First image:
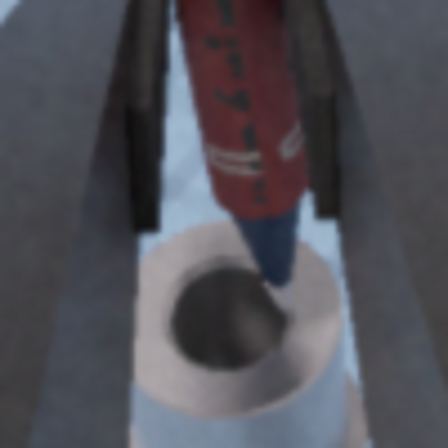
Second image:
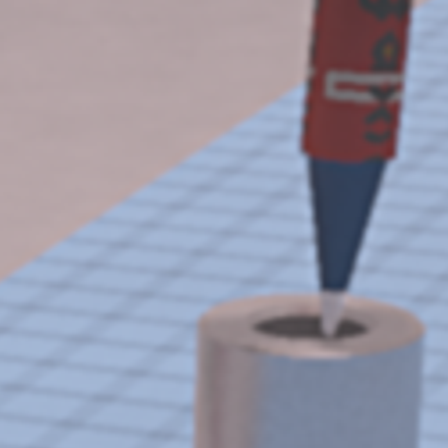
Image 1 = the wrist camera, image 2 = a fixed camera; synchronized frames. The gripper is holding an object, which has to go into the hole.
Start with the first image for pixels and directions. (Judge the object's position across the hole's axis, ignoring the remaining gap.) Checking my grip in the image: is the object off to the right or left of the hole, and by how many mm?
Right, 5.6 mm
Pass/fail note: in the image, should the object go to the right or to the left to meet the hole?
To the left
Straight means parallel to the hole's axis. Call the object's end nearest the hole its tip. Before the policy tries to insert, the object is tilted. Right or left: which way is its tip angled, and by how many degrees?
Right, 4 degrees
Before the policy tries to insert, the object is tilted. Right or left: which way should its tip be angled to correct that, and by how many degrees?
Left, 4 degrees
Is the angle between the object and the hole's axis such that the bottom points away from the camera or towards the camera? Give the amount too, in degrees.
towards, 5 degrees
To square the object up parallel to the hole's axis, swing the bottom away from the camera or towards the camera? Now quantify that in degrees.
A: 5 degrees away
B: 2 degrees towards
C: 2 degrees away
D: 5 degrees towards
A
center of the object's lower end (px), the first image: (284, 307)
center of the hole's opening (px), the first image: (228, 311)
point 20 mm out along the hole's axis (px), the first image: (214, 184)
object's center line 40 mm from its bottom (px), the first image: (229, 7)
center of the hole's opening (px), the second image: (310, 321)
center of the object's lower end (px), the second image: (328, 334)
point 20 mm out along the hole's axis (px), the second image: (319, 129)
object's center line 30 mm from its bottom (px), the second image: (360, 36)
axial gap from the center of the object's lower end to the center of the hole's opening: 0.2 mm
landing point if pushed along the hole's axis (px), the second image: (328, 336)
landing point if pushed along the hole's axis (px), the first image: (284, 308)
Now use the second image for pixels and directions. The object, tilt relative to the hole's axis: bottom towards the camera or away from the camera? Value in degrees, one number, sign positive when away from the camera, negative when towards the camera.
-6
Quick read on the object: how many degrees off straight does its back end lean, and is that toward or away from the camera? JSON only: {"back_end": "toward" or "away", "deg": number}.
{"back_end": "away", "deg": 6}
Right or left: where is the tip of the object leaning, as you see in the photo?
left
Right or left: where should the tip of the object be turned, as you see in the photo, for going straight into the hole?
right
